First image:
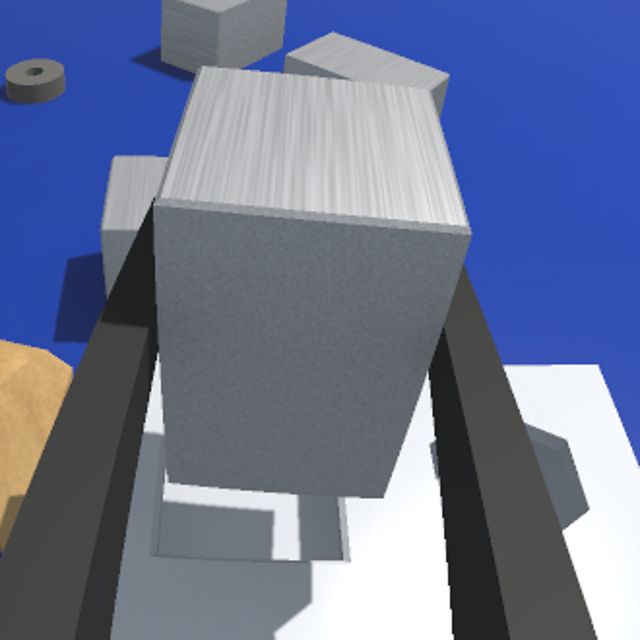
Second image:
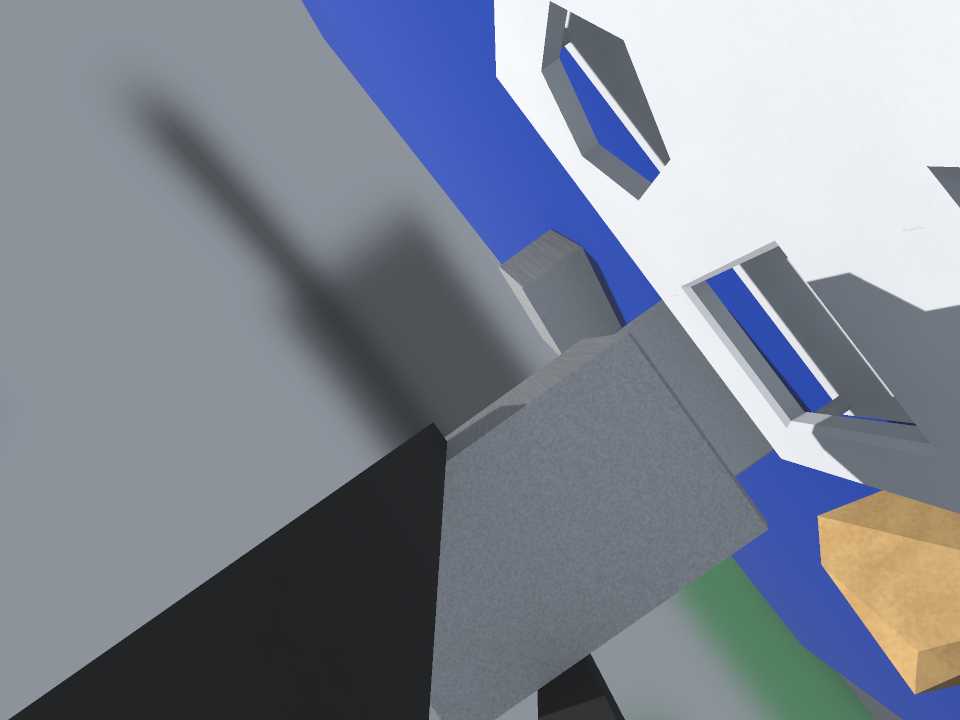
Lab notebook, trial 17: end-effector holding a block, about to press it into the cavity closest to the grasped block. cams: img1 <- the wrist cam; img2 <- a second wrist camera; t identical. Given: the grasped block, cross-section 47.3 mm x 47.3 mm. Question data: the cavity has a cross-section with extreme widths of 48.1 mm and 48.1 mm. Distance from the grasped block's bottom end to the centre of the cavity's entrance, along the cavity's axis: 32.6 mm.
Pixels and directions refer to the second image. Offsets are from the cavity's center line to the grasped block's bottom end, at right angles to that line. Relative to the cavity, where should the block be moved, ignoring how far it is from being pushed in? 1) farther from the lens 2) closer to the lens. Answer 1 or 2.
1
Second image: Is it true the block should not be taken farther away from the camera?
No
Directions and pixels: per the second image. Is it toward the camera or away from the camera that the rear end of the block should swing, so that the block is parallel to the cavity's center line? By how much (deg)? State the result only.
0°
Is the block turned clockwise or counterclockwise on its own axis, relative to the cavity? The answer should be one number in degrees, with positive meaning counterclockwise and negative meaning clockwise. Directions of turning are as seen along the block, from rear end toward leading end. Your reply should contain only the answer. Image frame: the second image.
-3
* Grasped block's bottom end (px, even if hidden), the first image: x=279, y=411
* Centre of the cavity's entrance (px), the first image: x=250, y=479
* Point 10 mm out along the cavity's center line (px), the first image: x=252, y=459
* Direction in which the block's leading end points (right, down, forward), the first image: [-0.12, 0.80, 0.59]
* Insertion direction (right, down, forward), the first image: [-0.12, 0.80, 0.59]
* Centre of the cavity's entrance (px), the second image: x=782, y=353
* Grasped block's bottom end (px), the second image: x=660, y=413
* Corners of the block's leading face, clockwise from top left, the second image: x=586, y=339, x=632, y=334, x=766, y=521, x=678, y=467
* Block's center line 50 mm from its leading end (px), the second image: x=492, y=531
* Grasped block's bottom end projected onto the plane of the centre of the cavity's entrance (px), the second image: x=770, y=335
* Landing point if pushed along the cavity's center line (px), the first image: x=270, y=482
